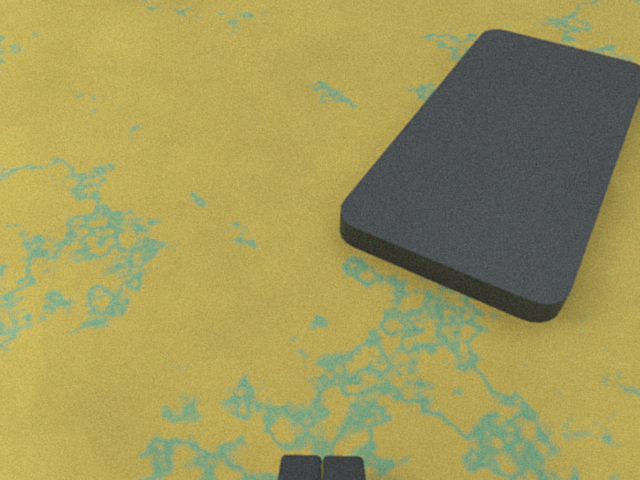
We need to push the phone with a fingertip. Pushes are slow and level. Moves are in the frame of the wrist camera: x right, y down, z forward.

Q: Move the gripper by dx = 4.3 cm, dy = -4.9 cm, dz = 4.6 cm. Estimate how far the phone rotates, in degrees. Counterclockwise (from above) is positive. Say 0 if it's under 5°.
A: 0

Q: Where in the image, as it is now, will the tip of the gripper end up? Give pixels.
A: (460, 253)
